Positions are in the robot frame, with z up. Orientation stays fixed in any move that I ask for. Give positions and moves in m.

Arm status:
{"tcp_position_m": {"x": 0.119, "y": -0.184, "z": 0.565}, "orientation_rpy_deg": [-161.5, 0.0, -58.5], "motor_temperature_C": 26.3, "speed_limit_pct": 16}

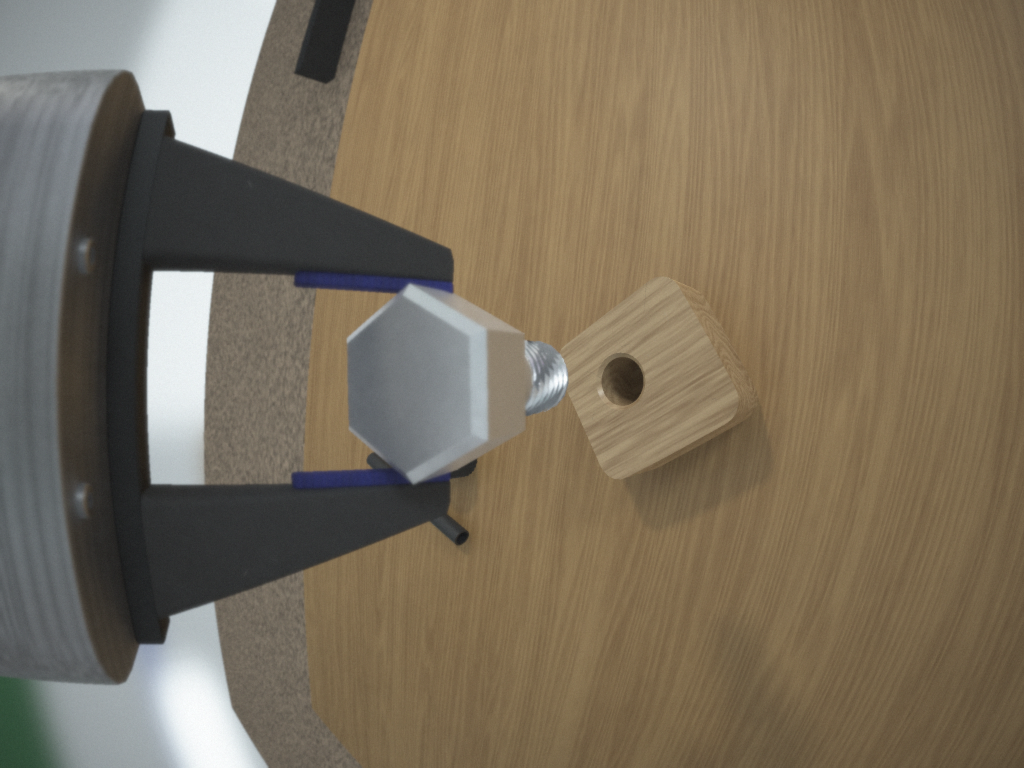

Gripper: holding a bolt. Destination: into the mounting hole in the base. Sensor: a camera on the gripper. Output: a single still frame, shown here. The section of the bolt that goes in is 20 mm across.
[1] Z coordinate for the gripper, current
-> 0.565 m
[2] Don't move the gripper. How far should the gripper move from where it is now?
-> {"x": 0.000, "y": 0.000, "z": 0.000}
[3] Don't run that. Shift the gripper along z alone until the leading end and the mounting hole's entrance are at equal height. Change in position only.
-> {"x": 0.000, "y": 0.000, "z": -0.083}
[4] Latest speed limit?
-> 16%
